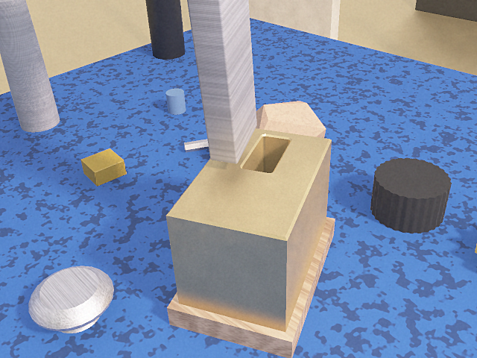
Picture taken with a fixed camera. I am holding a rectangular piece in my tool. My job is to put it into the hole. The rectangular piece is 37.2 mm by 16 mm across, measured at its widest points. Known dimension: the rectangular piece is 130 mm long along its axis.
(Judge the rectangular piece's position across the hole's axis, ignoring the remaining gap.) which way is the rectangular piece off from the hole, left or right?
left
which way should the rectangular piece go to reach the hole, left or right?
right
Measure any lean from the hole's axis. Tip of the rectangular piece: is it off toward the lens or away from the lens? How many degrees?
Away from the lens, 8°
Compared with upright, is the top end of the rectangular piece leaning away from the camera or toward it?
toward
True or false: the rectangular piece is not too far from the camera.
True
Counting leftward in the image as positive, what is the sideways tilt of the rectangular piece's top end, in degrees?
2°
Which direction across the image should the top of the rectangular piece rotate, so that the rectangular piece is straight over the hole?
Right
